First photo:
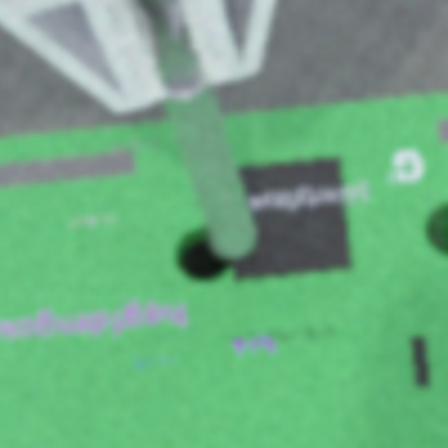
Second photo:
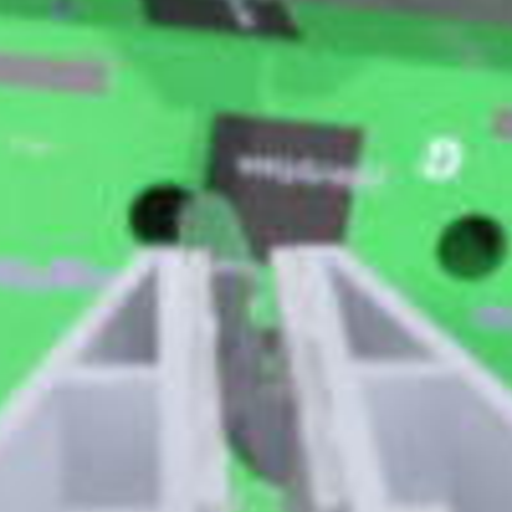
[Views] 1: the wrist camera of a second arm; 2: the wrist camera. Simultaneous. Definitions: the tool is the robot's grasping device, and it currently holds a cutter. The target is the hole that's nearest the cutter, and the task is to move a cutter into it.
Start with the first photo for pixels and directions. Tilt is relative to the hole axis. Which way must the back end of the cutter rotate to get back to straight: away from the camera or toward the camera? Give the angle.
Toward the camera, 10°

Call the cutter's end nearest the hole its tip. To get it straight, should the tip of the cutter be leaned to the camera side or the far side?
Lean it 10° to the far side.

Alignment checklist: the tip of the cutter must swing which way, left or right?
left

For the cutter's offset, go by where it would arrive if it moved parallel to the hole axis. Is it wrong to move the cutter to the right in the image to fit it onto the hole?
Yes
